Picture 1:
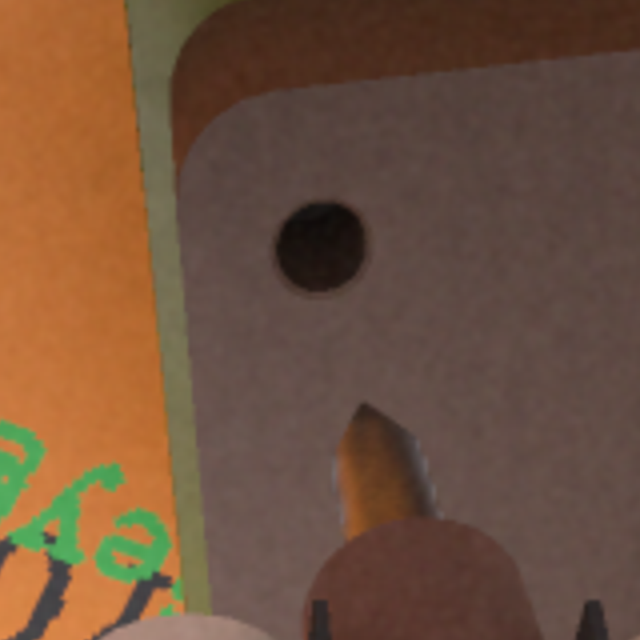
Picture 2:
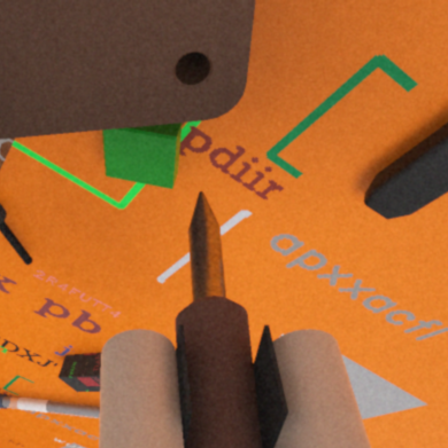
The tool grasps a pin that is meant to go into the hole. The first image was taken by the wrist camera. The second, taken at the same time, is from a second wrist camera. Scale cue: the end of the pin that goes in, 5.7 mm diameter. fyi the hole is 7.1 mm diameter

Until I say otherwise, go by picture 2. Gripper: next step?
Move the pin 0.7 mm nearer to the camera. Then push it straight in.

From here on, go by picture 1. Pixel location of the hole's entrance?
(322, 249)

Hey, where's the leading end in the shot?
(364, 408)

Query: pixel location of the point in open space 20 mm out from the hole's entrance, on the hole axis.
(346, 351)

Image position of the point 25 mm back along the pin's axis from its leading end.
(410, 603)

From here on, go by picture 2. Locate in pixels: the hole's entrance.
(192, 70)

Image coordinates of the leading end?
(201, 192)

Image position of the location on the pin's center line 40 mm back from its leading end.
(216, 393)

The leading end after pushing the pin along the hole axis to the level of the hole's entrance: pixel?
(192, 73)

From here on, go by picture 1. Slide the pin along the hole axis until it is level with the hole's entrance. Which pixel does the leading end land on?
(323, 240)

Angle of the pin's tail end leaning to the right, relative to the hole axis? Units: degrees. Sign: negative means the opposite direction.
-0.1
